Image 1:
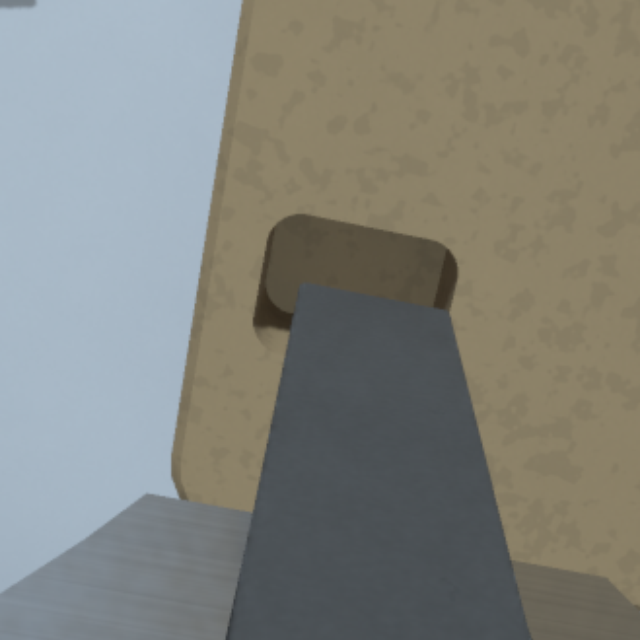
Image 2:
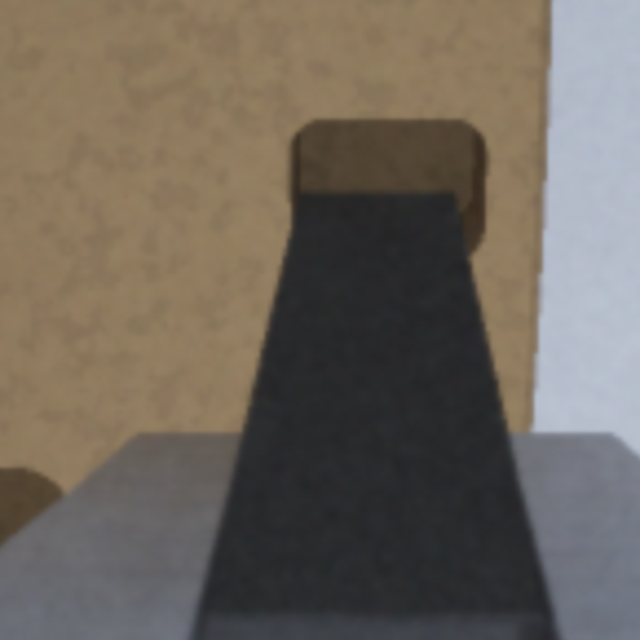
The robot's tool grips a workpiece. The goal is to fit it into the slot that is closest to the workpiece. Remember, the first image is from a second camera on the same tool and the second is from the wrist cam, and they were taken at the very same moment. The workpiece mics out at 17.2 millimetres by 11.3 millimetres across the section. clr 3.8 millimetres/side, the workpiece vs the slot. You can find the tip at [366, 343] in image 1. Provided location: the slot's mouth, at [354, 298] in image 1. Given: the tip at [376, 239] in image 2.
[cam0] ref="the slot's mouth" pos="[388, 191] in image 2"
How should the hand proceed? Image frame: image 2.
It's lined up and straight, so guide it straight in.
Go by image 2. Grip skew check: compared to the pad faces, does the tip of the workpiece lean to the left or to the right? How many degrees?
0°
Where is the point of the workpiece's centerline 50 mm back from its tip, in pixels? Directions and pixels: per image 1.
[367, 556]
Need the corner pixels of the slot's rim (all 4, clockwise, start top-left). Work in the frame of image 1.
[272, 207], [465, 246], [432, 384], [247, 348]
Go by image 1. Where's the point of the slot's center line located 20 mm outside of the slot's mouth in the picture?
[353, 346]
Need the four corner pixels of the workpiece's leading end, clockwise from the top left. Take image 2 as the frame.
[298, 190], [455, 190], [453, 287], [300, 287]
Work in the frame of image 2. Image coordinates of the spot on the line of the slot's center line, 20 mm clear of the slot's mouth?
[390, 240]
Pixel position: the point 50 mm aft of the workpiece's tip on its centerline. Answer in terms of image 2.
[375, 456]
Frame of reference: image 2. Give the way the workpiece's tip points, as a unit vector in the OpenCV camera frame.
[0.00, -0.35, 0.94]
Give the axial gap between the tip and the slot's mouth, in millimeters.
18.9 mm
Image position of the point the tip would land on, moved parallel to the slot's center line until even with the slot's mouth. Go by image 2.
[376, 193]
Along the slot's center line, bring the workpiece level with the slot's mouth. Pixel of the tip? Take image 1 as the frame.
[366, 298]
